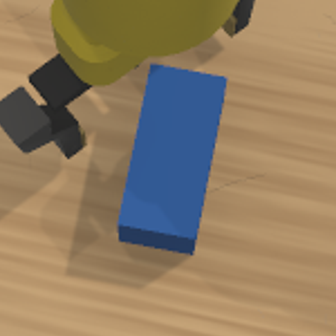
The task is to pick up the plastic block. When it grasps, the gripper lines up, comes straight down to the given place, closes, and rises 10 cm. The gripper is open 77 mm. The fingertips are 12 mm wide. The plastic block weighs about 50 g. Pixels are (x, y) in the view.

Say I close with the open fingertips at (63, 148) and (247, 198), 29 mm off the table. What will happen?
The fingers miss it, and close on air.
